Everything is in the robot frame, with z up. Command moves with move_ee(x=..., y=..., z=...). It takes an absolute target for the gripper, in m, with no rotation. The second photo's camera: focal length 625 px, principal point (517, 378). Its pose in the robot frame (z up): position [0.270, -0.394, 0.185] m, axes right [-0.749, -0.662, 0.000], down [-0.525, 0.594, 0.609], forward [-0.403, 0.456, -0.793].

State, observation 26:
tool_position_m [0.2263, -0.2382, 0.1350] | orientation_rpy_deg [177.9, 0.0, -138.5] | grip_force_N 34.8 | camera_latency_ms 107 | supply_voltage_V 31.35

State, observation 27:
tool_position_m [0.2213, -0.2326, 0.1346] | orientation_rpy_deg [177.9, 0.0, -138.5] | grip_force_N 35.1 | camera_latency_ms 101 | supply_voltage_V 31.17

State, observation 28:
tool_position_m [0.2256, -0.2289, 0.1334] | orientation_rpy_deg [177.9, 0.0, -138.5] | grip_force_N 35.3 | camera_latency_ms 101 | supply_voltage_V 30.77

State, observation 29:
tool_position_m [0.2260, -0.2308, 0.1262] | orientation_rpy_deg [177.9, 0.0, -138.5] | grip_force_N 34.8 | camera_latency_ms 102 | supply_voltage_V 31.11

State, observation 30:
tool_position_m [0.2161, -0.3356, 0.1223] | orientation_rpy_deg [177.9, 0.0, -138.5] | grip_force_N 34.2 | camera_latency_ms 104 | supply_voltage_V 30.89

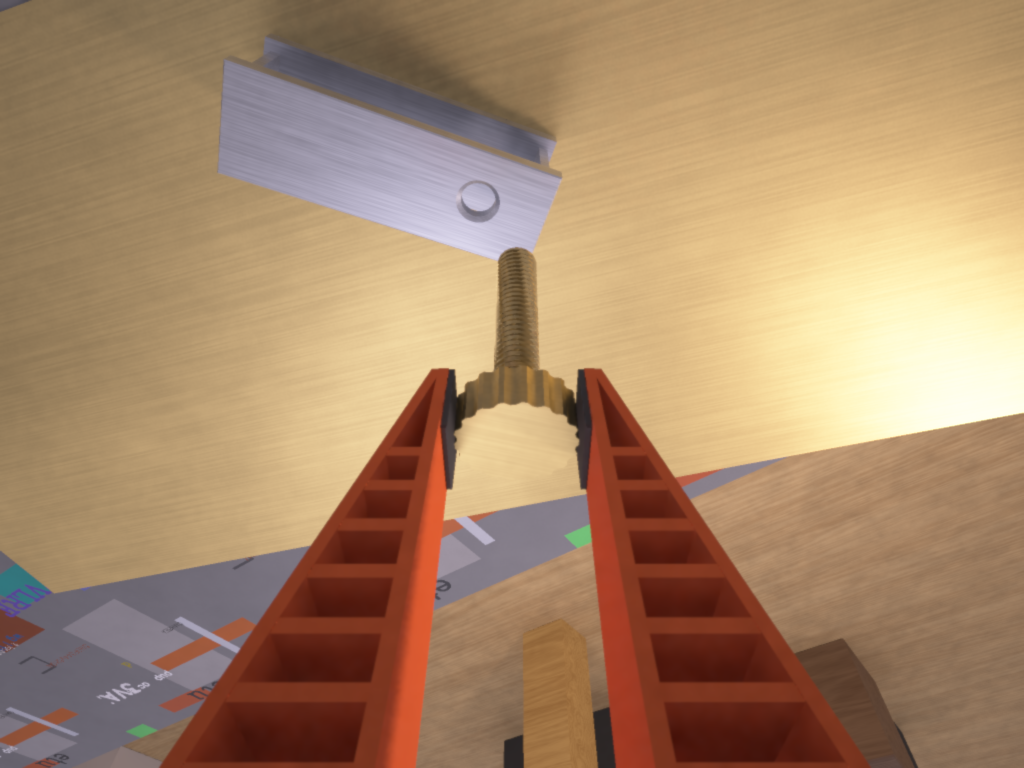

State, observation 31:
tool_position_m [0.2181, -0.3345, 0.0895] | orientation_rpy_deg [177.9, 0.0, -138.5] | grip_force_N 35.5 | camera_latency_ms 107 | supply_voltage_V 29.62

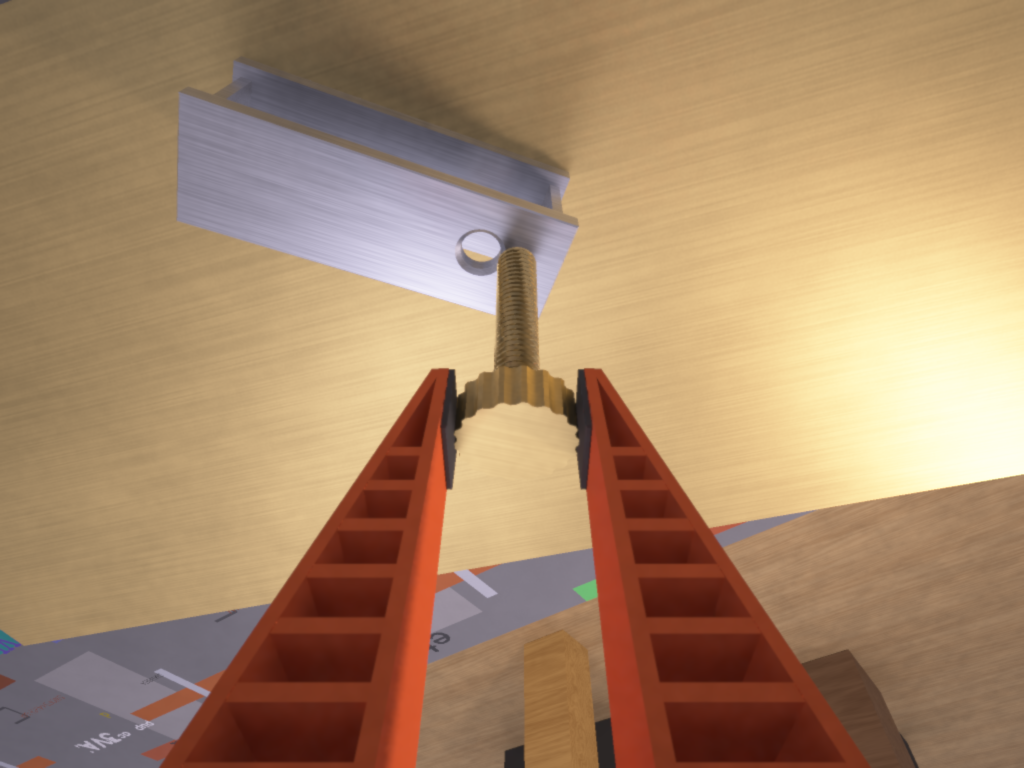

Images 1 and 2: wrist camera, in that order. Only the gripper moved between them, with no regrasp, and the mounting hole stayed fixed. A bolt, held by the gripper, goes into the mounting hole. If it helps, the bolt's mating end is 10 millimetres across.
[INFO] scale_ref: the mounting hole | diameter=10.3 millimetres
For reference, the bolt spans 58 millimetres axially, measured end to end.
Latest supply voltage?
29.62 V
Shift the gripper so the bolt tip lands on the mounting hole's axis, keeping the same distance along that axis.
move_ee(x=0.2258, y=-0.3292, z=0.0895)
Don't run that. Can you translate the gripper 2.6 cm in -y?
move_ee(x=0.2181, y=-0.3605, z=0.0895)
